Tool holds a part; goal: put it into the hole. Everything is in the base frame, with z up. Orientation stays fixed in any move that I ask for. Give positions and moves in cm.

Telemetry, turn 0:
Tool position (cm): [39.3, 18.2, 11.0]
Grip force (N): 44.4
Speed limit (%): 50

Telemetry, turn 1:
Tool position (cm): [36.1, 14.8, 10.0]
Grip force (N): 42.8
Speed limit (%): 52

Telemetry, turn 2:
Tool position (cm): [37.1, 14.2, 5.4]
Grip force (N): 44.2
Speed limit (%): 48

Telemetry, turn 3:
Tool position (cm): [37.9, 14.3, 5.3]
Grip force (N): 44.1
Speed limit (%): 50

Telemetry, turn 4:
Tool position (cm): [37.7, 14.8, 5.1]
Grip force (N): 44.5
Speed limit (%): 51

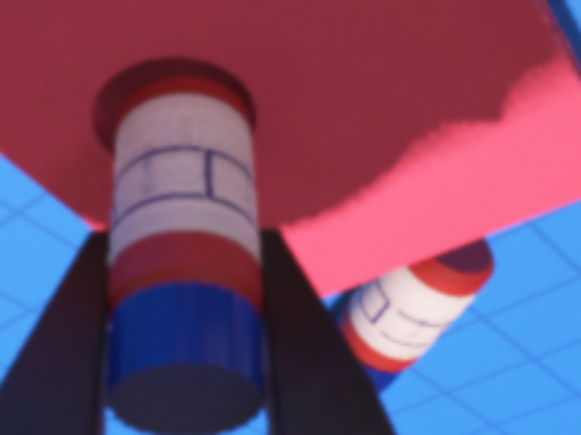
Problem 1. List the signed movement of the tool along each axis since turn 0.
[-1.6, -3.4, -5.9]
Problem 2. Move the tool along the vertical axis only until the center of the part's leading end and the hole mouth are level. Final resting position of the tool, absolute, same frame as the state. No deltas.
[37.7, 14.8, 5.1]
